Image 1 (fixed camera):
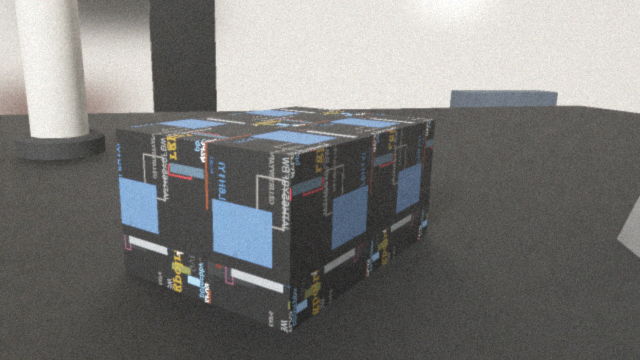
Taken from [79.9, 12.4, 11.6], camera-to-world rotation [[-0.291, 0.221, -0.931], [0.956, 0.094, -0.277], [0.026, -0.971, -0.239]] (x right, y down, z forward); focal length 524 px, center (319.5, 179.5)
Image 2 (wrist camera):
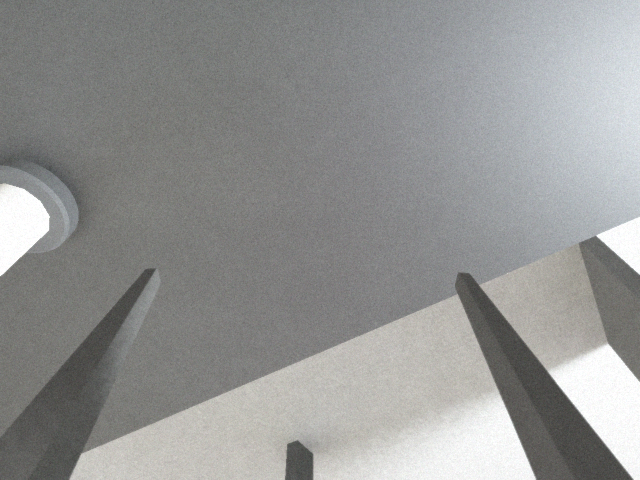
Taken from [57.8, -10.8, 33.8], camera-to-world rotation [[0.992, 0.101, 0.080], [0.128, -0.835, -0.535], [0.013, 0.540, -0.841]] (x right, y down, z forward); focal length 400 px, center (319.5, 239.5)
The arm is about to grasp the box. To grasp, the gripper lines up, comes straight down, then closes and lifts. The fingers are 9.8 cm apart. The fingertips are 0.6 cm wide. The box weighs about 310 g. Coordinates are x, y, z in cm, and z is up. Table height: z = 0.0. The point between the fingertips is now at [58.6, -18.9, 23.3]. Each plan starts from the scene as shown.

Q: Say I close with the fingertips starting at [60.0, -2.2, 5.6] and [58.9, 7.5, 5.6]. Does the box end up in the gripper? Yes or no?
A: No

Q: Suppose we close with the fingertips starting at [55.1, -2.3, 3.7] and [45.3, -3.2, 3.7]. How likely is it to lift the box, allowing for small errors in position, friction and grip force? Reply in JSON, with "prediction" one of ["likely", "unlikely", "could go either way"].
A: {"prediction": "unlikely"}

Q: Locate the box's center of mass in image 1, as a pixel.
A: [293, 188]
